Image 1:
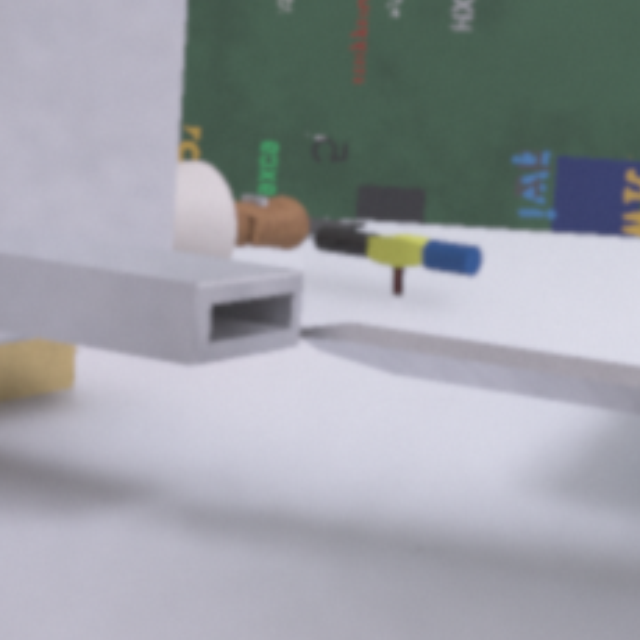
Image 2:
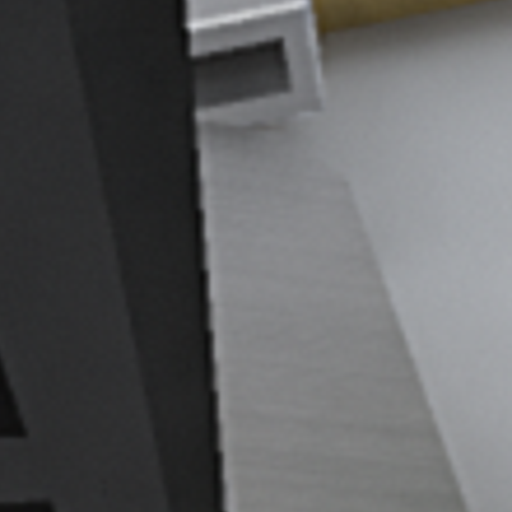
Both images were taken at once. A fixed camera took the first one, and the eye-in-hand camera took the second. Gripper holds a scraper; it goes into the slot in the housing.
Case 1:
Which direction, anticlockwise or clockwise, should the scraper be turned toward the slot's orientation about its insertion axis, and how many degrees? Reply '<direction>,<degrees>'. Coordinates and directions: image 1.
anticlockwise,22.7
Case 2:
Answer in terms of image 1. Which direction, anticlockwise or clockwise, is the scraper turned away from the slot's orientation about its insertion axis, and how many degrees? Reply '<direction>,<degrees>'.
clockwise,22.7
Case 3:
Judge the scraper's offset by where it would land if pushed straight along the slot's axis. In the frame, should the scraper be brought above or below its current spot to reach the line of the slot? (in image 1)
Above
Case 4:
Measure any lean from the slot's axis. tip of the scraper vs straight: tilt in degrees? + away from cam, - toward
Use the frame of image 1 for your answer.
-5.1°
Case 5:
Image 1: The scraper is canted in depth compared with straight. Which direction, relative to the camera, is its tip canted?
Toward the camera
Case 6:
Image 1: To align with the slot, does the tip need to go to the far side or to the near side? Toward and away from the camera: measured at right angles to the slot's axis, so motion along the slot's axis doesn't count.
Near side
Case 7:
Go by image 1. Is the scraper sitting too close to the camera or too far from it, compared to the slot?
Too far
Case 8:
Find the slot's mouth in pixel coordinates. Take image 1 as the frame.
(252, 316)
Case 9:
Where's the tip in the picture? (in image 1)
(309, 339)
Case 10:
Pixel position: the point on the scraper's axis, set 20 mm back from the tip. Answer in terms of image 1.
(471, 364)
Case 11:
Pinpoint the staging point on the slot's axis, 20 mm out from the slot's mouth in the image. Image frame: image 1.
(404, 342)
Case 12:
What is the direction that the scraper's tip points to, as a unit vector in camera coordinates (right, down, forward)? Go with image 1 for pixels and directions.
[-0.91, -0.13, 0.38]
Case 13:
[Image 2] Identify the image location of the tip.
(238, 132)
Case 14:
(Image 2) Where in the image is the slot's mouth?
(187, 85)
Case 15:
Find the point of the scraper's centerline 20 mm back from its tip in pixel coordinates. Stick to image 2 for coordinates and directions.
(273, 255)
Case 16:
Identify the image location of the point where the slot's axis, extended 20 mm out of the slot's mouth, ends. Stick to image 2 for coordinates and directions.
(190, 203)
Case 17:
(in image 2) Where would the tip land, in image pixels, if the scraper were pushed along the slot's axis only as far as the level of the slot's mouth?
(236, 101)
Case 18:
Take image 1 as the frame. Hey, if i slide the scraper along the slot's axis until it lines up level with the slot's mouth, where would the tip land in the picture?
(268, 332)
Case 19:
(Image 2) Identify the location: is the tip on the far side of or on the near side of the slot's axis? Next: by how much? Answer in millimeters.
2 mm to the far side
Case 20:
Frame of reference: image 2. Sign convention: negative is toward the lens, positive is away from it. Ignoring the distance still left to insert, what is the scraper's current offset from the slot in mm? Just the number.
2
